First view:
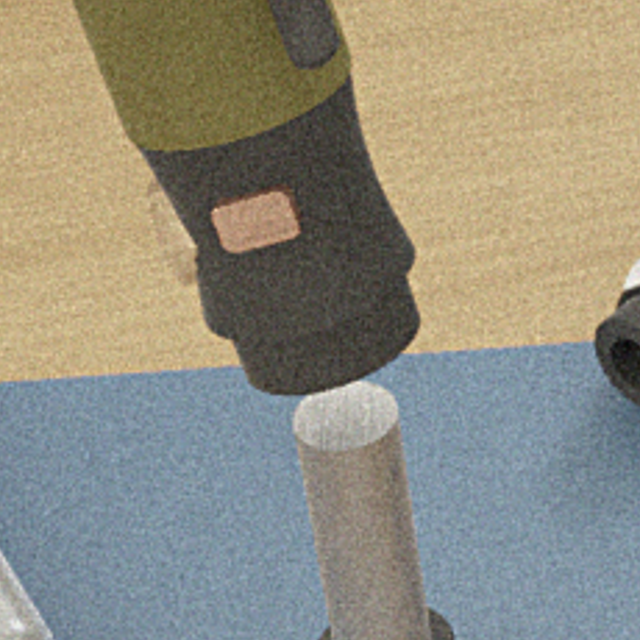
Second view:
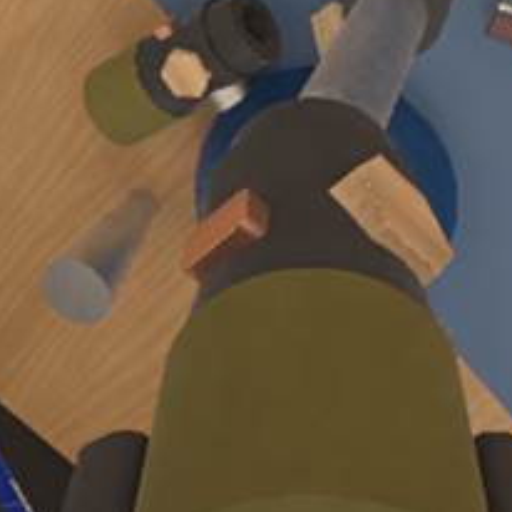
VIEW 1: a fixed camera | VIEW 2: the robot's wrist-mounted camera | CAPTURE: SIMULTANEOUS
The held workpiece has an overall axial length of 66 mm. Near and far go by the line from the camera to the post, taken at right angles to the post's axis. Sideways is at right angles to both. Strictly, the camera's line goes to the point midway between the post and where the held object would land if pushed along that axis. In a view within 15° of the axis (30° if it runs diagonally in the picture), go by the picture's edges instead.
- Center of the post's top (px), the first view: [345, 415]
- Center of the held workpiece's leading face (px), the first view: [334, 346]
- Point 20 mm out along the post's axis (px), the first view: [328, 310]
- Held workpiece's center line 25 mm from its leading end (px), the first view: [277, 195]
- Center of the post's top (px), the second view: [334, 128]
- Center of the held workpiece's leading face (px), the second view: [312, 173]
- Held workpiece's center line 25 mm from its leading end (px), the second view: [311, 288]
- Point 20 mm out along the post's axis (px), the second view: [299, 199]
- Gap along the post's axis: 13.4 mm
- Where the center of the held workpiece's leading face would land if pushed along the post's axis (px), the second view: [334, 128]
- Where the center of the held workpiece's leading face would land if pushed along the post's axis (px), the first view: [345, 415]
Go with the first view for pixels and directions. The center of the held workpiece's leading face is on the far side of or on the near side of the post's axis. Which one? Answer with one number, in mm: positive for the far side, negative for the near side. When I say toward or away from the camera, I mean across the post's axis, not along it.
0.0
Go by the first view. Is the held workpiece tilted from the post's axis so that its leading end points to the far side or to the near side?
Near side
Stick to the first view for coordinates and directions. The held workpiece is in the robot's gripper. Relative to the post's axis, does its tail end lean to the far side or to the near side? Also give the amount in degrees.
12 deg to the far side
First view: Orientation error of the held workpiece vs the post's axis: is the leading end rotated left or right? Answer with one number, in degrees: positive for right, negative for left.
10
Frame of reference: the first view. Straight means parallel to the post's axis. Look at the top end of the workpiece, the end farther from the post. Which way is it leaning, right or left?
Left
